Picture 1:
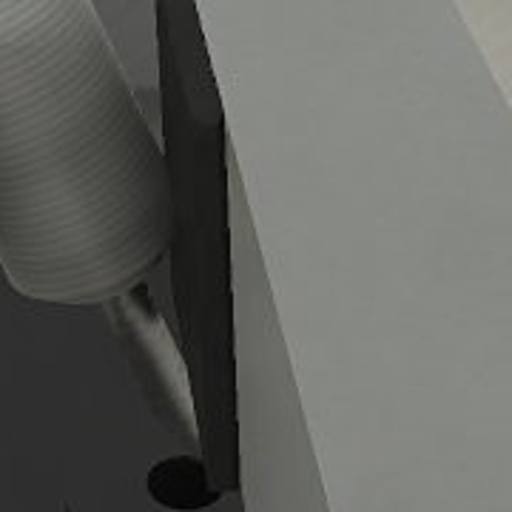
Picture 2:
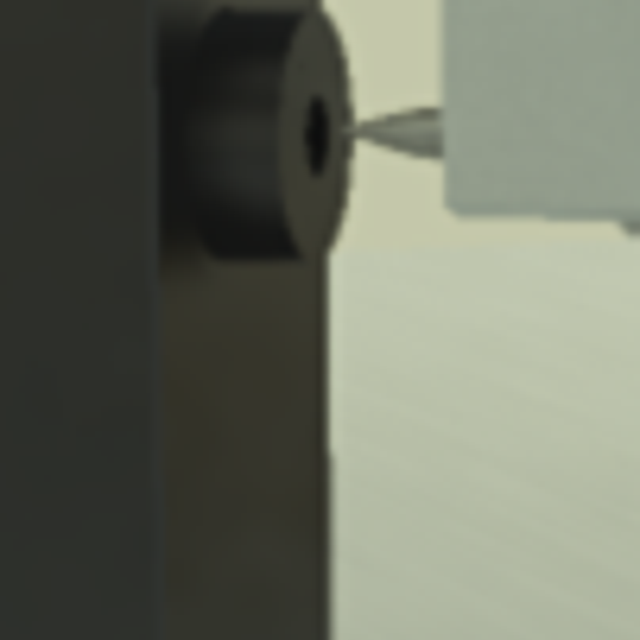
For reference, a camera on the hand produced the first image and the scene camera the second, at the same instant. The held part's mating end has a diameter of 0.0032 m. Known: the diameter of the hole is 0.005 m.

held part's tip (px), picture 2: (343, 130)
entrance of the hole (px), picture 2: (317, 135)
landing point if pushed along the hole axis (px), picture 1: (204, 486)
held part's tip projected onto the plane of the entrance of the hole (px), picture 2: (311, 129)

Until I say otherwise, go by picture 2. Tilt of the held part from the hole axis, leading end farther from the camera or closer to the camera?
closer

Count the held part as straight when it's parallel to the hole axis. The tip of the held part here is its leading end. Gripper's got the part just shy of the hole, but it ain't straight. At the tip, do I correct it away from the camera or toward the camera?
Away
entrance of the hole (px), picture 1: (185, 482)

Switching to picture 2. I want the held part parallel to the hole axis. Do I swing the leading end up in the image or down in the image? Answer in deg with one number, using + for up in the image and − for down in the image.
-2
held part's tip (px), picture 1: (202, 460)

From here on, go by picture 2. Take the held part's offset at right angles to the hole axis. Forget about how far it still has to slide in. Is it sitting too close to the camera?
Yes

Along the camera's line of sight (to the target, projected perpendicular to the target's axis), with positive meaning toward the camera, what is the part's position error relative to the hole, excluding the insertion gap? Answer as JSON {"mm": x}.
{"mm": 1.2}
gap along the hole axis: 2.0 mm
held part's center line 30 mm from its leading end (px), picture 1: (13, 69)
